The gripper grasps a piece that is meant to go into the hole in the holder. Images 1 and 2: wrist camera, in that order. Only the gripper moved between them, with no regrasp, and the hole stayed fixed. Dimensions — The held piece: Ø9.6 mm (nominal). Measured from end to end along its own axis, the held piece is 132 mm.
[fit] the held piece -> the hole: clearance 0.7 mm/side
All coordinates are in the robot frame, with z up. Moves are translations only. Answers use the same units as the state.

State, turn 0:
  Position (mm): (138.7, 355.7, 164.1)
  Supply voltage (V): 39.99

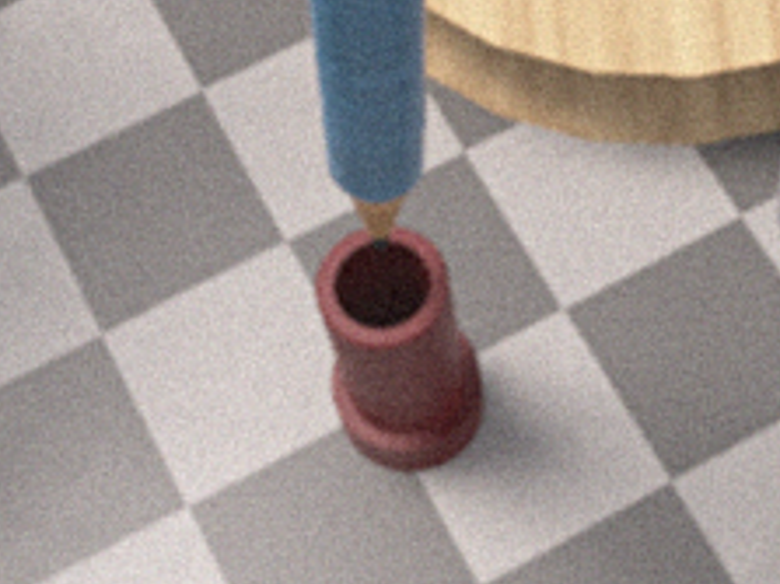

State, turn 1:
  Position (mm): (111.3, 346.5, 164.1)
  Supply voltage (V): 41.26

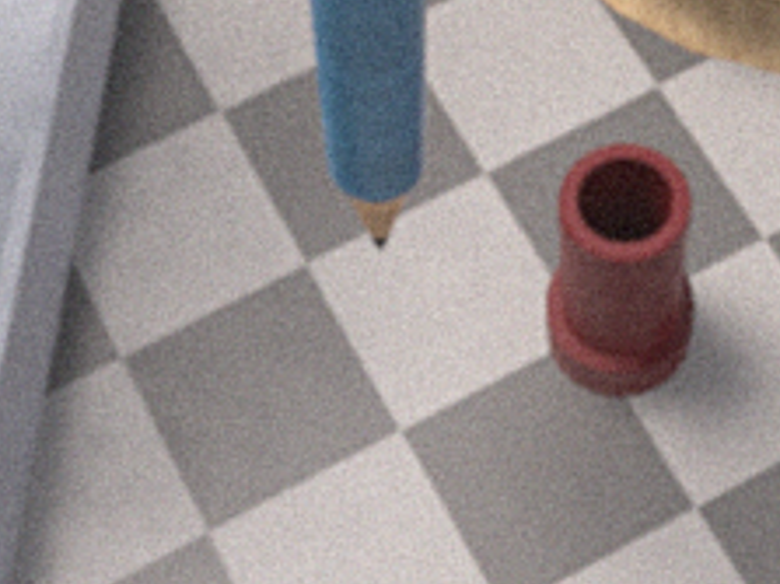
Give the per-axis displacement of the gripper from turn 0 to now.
(-27.4, -9.2, 0.0)
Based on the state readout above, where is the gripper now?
(111.3, 346.5, 164.1)
